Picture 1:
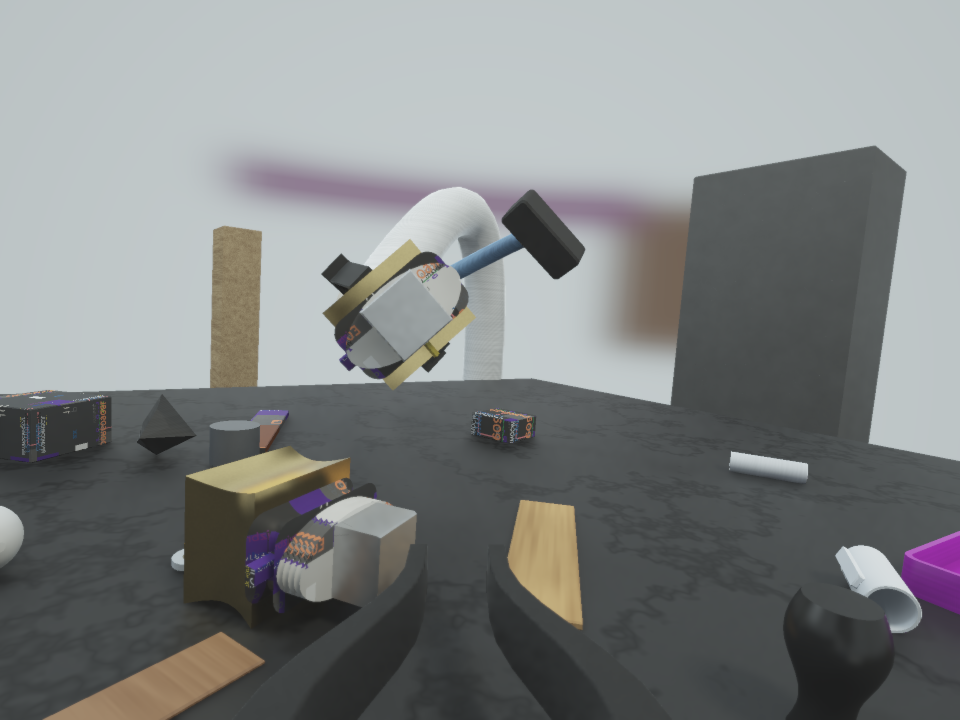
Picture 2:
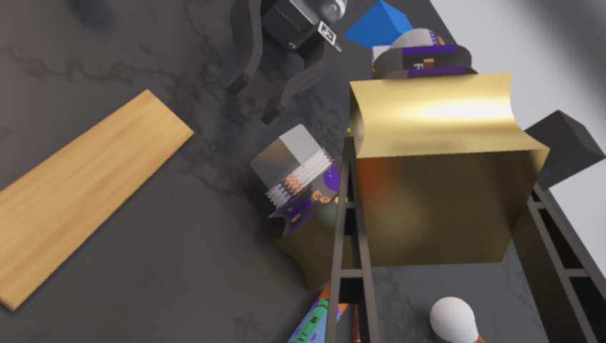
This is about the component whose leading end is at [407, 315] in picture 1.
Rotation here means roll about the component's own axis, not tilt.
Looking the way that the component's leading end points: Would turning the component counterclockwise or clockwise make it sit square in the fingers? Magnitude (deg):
6° clockwise
